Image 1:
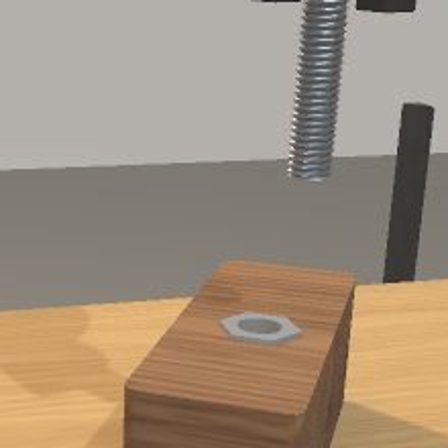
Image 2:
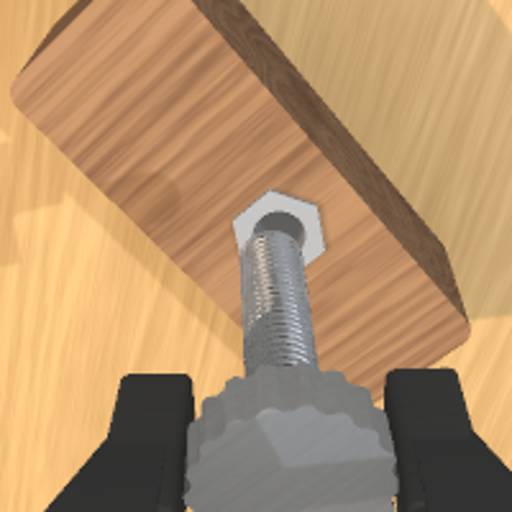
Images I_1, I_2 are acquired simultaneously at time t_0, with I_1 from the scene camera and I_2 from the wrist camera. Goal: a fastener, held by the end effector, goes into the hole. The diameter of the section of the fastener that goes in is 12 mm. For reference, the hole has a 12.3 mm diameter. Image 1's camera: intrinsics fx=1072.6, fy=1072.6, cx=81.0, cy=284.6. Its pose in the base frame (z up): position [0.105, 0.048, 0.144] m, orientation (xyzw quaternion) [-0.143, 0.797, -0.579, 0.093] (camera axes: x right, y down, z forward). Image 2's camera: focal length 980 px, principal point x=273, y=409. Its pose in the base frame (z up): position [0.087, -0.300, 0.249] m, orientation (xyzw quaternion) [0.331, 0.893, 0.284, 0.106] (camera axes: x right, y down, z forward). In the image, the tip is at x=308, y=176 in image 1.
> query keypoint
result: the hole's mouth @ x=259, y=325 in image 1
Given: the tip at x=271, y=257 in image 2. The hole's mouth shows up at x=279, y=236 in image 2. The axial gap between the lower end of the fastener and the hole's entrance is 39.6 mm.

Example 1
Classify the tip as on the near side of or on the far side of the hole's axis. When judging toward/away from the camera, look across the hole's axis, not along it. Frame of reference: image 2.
Near side
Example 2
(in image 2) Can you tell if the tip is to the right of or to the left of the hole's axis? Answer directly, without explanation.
Left
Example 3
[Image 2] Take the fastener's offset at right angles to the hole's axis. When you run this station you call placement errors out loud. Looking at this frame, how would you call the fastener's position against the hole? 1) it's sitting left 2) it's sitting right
1
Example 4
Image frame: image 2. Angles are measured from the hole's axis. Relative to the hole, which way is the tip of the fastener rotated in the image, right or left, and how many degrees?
Left, 3 degrees
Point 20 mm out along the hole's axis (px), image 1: x=264, y=255
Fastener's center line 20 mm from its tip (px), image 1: x=316, y=102
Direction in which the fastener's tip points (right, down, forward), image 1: [-0.02, 0.93, 0.36]
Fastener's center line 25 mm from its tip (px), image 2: x=277, y=328
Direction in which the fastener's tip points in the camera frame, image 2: [-0.04, -0.59, 0.80]
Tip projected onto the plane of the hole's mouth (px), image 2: x=272, y=176
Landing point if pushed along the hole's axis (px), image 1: x=296, y=316
